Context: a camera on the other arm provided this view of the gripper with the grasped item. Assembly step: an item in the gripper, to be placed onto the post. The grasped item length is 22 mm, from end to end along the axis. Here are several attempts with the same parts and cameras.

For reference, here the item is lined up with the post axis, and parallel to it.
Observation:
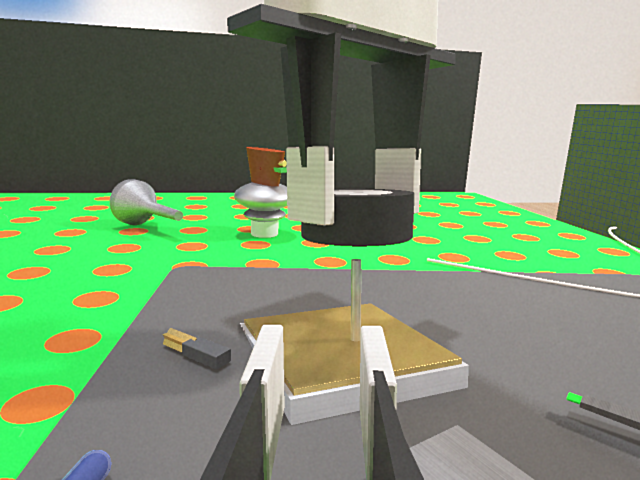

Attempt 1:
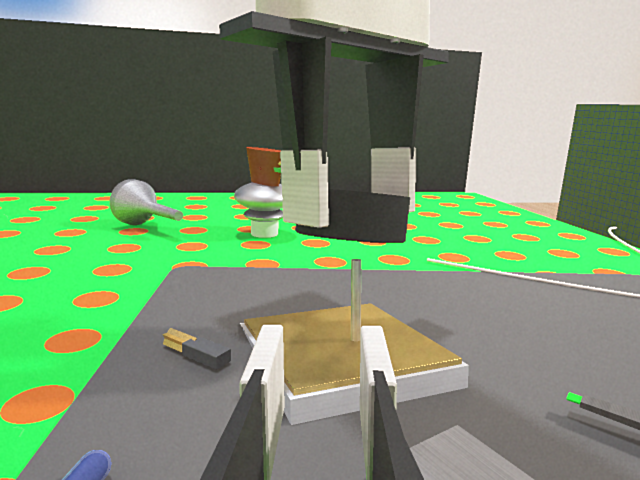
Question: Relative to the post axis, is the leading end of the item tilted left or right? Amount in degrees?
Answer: 5° left
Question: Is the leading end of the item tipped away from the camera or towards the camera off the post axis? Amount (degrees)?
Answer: 6° towards
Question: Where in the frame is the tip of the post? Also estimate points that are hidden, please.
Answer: (356, 259)
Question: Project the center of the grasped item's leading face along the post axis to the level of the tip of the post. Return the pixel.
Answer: (349, 259)

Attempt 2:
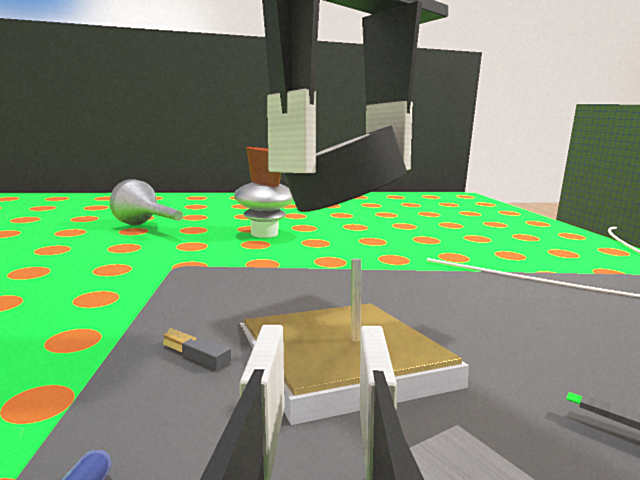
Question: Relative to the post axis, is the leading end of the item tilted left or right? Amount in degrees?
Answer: 20° right
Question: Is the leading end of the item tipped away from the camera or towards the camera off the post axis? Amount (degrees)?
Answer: 4° away
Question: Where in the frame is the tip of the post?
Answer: (356, 259)
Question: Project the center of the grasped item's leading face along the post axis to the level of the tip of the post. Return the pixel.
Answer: (351, 261)

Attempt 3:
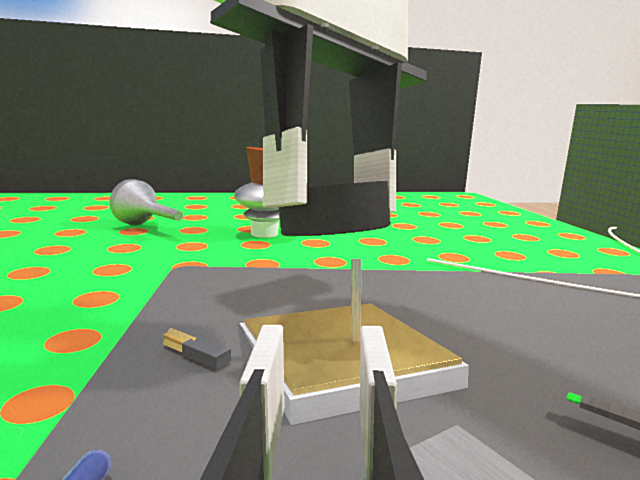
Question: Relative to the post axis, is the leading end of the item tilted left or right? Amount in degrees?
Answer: 5° right
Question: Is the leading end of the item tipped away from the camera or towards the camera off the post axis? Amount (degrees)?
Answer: 4° towards
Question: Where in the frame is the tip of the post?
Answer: (356, 259)
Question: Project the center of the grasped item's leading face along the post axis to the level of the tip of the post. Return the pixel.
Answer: (335, 258)

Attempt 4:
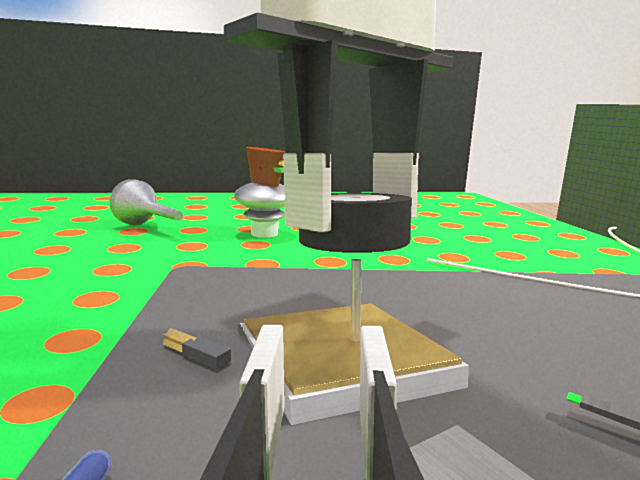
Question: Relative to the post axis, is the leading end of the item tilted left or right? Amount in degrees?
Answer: 0°
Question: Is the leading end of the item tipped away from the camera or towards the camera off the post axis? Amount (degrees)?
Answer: 1° away
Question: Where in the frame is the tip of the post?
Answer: (356, 259)
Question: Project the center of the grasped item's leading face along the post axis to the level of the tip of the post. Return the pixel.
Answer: (354, 259)

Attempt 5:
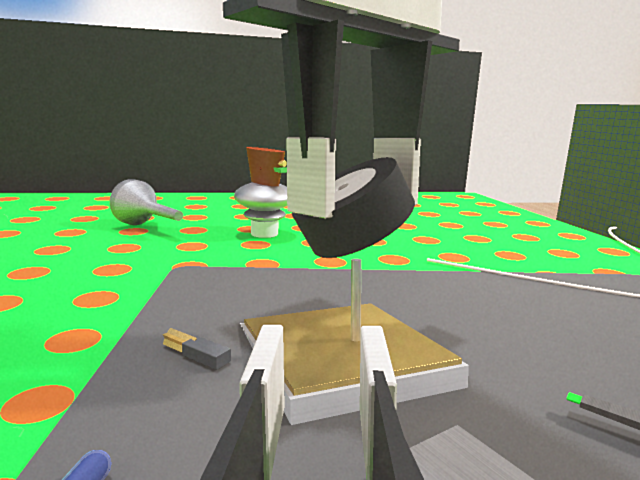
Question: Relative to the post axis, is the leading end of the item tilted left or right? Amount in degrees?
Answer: 26° right
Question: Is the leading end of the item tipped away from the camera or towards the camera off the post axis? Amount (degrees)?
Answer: 15° away
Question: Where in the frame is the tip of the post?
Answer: (356, 259)
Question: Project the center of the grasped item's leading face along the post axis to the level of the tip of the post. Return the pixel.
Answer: (362, 260)

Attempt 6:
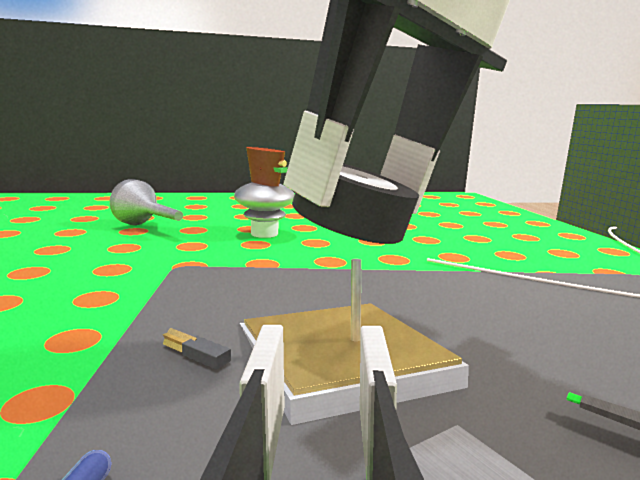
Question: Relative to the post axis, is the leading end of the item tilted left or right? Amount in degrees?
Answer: 17° left
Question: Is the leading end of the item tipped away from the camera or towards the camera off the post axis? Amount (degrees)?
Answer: 6° away
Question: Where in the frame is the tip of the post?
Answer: (356, 259)
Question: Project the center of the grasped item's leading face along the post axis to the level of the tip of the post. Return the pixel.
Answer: (347, 263)

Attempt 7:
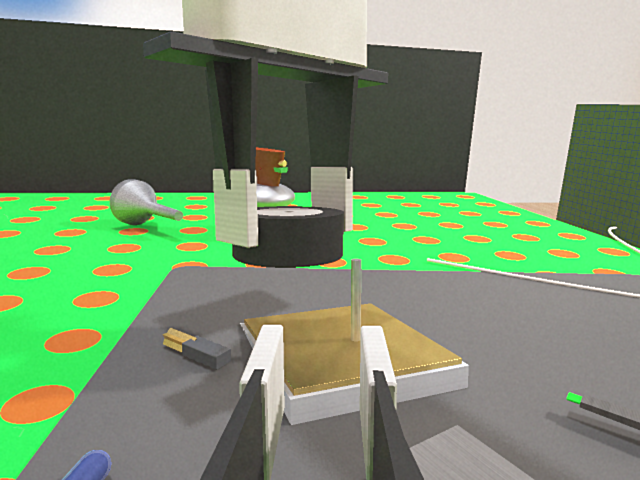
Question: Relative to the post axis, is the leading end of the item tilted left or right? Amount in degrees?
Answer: 0°
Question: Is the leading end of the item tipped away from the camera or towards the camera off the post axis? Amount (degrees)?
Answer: 0°
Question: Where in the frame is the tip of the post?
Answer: (356, 259)
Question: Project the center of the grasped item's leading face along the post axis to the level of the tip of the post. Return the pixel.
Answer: (288, 259)
